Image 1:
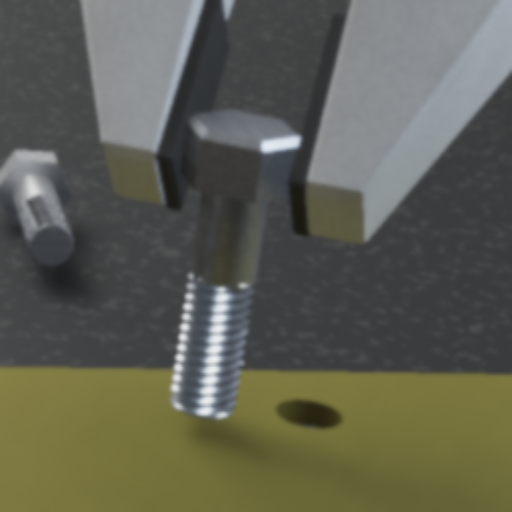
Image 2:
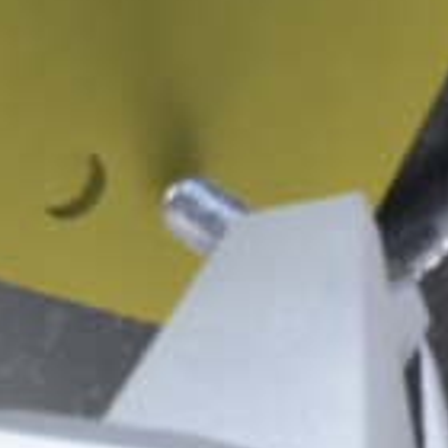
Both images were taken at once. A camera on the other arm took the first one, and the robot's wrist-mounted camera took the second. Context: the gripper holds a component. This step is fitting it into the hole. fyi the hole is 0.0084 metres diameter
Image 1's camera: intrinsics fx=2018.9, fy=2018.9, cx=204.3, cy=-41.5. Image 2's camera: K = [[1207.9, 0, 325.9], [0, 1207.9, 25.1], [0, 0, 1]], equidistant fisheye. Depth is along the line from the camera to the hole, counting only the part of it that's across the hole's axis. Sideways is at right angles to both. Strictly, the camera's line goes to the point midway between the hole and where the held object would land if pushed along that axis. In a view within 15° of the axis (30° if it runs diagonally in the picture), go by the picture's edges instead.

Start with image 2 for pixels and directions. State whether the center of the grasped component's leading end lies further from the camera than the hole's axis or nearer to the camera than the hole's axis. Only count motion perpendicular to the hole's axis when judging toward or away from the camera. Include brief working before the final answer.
Image 2: tip at (187, 204), hole at (74, 186)
Image 1: tip at (202, 405), hole at (309, 414)
Let g be the gap along the axis, d the offset away from image 2's camera, and s the offset downward in image 2
s ≈ -6.4 mm
In image 2 it looks 11.9 mm out along the axis: 0.64 g + 0.77 d + 0.03 s = 11.9
In image 1 it looks -1.1 mm out along the axis: 0.92 g - 0.06 d + 0.38 s = -1.1
Solving: g = 2.3 mm, d = 13.8 mm
Answer: Further
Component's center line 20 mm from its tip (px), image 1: (227, 247)
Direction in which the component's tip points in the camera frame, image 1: [-0.14, 0.97, 0.19]
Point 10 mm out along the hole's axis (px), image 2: (120, 223)
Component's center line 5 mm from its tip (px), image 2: (211, 221)
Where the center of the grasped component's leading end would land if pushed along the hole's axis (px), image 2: (176, 196)
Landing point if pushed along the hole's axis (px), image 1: (200, 424)
